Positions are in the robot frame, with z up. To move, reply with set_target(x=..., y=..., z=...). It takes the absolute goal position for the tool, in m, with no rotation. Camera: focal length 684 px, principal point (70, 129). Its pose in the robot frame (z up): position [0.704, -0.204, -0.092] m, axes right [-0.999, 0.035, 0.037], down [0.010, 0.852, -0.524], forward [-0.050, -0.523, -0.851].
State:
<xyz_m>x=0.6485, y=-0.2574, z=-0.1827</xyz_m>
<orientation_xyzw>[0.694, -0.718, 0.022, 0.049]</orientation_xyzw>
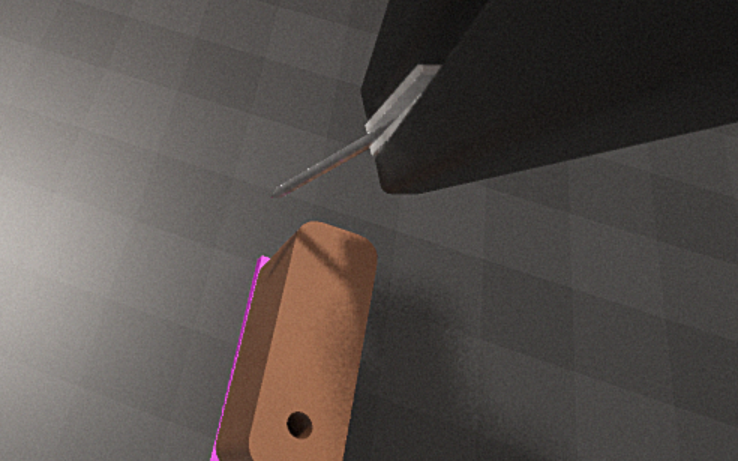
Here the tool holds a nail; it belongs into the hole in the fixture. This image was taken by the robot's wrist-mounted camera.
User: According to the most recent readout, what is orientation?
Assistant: [0.694, -0.718, 0.022, 0.049]
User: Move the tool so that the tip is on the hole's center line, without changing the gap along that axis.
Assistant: set_target(x=0.6494, y=-0.2172, z=-0.1867)
